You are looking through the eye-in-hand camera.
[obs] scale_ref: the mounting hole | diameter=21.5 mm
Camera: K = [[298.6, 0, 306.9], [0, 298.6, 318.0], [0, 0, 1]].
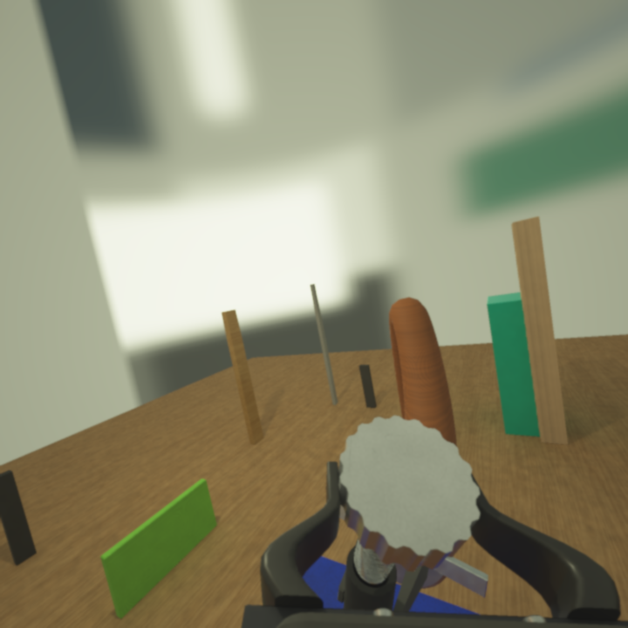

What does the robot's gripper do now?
Swing the held screw's back end 5° left and 19° away from the camera, pivoting on its tip. Shift the held screw 4 mm away from the camera. Then push it straight in.
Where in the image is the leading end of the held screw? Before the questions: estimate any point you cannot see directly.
[371, 561]
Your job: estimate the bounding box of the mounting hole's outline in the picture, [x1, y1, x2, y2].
[352, 547, 390, 587]
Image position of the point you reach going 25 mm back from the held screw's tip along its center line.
[377, 546]
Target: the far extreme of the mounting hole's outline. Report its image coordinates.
[373, 548]
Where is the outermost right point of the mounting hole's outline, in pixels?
[390, 572]
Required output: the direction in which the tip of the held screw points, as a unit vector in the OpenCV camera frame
[0.00, 0.80, 0.59]
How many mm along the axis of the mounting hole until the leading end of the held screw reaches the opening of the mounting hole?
10 mm
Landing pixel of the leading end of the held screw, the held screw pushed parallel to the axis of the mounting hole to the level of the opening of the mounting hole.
[370, 574]
